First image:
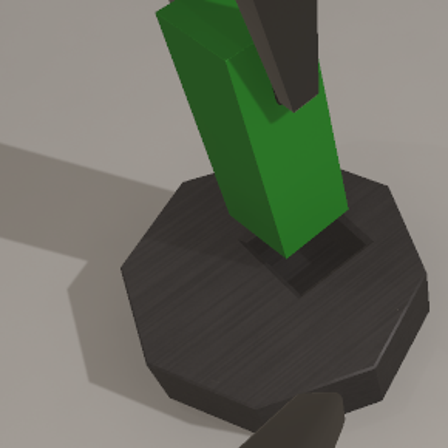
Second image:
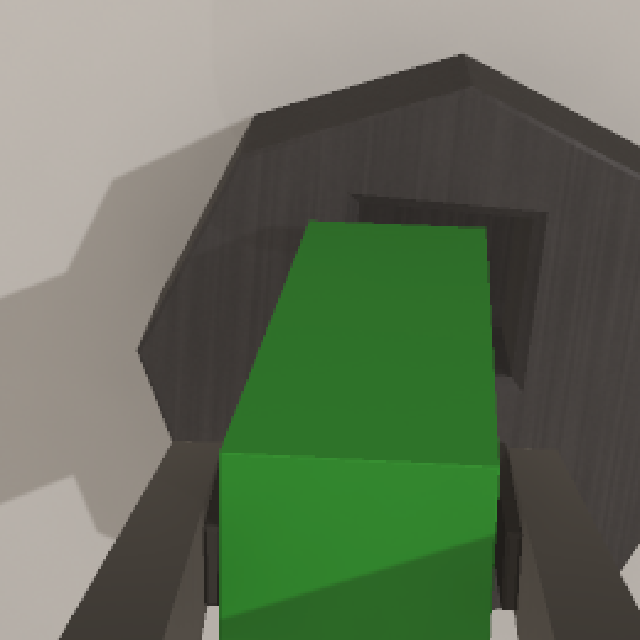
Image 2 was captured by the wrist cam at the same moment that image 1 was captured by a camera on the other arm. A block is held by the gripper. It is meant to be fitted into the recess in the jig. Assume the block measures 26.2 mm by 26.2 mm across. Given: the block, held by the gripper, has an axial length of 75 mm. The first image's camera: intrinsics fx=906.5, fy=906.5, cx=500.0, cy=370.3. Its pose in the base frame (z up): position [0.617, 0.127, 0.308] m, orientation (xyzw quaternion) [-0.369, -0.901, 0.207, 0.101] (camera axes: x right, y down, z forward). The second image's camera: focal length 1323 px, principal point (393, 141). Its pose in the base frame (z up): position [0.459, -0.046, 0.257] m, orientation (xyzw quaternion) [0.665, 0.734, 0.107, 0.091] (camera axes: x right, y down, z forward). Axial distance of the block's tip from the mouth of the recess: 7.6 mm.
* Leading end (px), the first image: (289, 212)
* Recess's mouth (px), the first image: (305, 240)
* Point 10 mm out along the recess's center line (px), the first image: (300, 222)
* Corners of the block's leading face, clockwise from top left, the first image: (229, 215), (292, 168), (348, 209), (286, 259)
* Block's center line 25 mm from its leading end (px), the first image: (273, 155)
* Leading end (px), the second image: (394, 307)
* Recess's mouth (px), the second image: (437, 295)
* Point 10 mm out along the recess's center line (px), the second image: (440, 322)
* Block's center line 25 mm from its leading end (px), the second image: (385, 374)
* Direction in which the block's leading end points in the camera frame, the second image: [0.05, -0.23, 0.97]
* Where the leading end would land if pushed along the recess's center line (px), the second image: (394, 288)
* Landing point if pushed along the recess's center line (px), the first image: (293, 226)

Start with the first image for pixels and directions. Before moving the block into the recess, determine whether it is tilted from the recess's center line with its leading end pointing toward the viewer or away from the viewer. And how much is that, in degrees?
Toward, 4.3°

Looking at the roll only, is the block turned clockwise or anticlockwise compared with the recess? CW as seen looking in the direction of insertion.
Anticlockwise

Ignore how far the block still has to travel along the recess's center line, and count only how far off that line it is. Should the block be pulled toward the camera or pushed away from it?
pulled

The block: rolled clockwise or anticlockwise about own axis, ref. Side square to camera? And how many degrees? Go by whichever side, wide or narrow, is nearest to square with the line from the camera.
Anticlockwise, 30.5°
